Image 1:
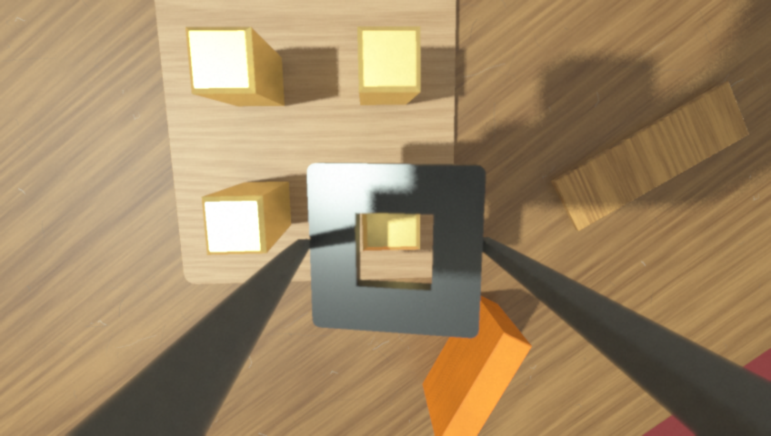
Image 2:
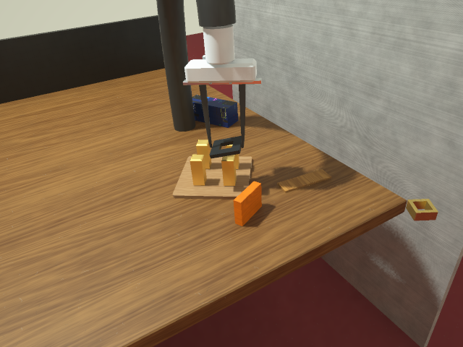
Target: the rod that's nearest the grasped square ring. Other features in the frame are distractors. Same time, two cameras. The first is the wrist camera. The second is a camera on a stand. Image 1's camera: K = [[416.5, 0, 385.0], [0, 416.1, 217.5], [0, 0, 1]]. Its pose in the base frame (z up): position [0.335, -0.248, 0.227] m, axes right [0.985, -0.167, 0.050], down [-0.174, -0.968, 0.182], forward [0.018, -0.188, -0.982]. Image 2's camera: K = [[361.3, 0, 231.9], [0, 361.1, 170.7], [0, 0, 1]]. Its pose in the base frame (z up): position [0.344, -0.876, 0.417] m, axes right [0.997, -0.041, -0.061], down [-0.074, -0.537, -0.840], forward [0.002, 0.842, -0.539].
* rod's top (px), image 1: [391, 222]
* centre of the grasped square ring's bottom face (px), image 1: [396, 246]
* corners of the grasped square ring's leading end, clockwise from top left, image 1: [314, 162], [484, 163], [477, 328], [318, 318]
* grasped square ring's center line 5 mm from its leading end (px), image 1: [394, 250]
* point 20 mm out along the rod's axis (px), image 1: [395, 234]
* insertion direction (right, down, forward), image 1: [-0.05, -0.18, 0.98]
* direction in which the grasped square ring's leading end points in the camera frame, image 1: [0.15, -0.19, 0.97]
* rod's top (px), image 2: [228, 157]
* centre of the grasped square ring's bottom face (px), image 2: [227, 148]
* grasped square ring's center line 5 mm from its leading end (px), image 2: [226, 146]
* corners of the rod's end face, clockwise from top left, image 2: [223, 154], [233, 154], [232, 159], [222, 159]
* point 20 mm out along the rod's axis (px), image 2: [227, 148]
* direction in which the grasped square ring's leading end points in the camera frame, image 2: [0.26, 0.82, 0.50]
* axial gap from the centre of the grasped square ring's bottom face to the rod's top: 20.9 mm
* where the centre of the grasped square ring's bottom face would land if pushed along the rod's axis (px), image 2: [227, 158]
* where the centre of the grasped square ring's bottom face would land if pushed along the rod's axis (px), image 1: [392, 233]
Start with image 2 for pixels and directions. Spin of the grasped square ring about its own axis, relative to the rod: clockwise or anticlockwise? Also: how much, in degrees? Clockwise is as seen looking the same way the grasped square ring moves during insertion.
clockwise, 1 deg
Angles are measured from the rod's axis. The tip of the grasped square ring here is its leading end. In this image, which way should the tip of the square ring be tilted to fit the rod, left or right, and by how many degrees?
Left, 11 degrees
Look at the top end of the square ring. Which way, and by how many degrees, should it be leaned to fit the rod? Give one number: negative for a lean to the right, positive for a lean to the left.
-11°
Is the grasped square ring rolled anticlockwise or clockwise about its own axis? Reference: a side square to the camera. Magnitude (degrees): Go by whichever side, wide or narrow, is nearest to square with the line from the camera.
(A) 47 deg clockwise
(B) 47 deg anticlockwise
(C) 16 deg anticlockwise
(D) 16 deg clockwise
D
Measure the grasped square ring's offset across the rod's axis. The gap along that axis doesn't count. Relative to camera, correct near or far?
Far
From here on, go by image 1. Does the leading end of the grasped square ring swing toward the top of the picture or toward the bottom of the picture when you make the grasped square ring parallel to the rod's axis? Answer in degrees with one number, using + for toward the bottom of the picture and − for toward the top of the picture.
0
